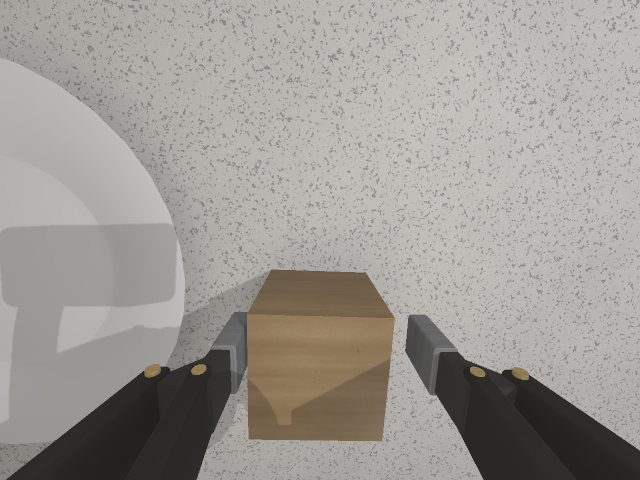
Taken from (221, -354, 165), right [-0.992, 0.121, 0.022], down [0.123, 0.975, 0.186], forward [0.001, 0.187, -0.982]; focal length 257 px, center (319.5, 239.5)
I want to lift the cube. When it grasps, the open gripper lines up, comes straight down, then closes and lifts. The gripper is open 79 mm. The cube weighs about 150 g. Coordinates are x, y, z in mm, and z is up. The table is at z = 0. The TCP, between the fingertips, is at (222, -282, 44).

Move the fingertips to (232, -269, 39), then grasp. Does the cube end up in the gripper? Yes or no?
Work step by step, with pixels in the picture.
Open fingertips: (239, 351) and (385, 352)
Their height above the table: 39 mm
Way in: clear.
The fingers overlap it by 24 mm from their tips.
Width at the pads: 63 mm
Once gripped, the pads press on it head-on.
Weight: about 150 g
Center of mass: (317, 341), 2 mm horizontally from the middle of where it's gripped
The pads can hold that.
Answer: Yes
